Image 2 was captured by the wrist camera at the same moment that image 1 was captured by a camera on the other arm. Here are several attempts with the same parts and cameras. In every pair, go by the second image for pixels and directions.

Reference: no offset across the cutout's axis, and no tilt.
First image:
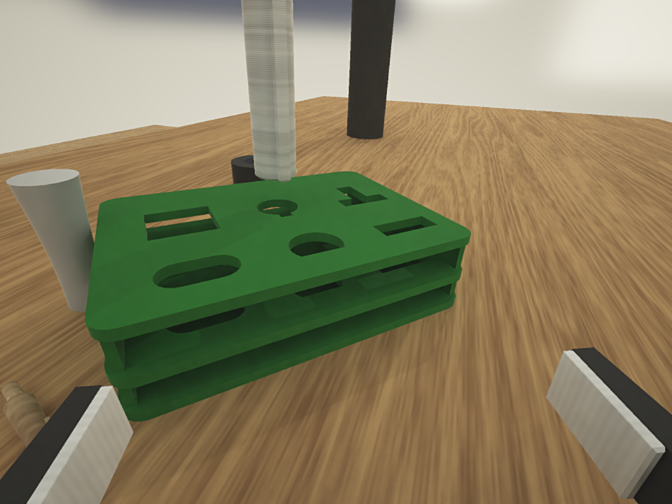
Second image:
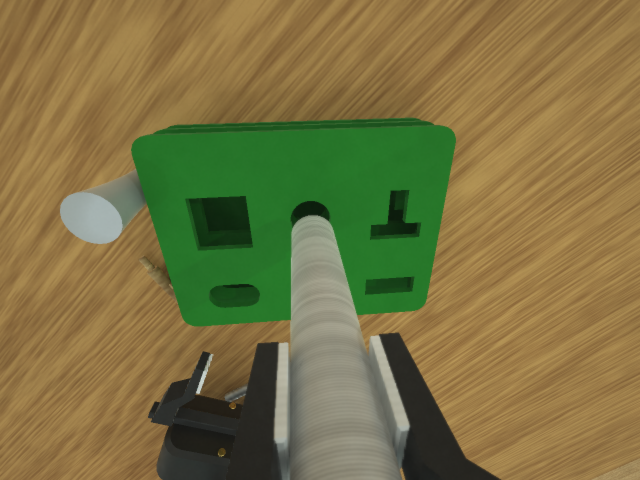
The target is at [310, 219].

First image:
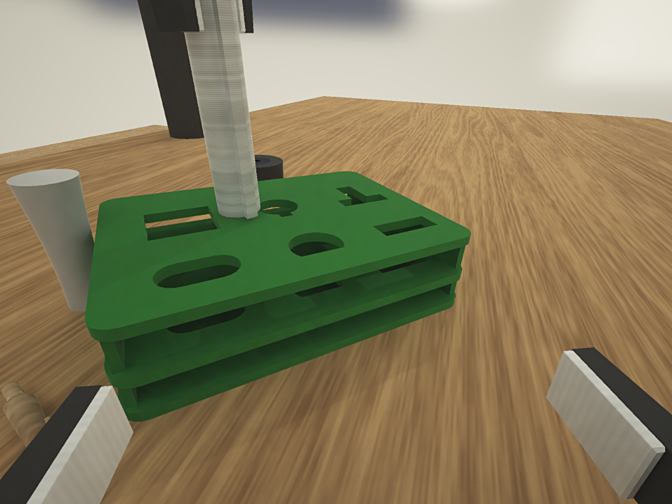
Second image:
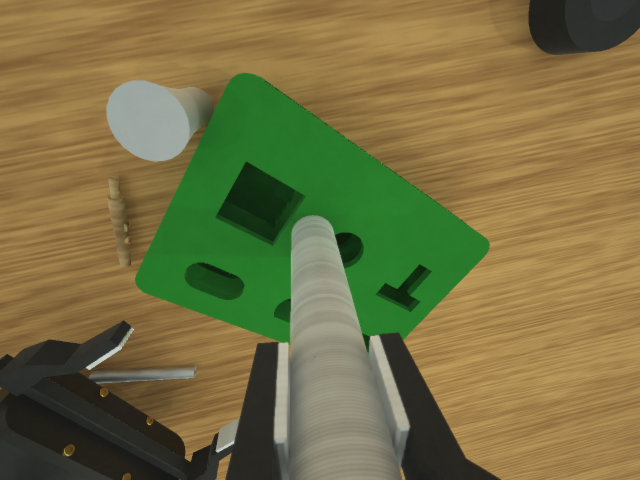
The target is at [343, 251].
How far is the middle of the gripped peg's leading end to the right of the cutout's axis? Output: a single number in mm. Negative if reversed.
-10.4
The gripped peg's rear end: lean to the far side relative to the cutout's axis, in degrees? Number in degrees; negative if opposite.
-1.3
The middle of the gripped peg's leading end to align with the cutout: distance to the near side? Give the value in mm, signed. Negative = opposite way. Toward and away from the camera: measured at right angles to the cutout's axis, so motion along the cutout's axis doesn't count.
-13.6
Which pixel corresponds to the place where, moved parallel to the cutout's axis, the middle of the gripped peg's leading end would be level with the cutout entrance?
[312, 233]
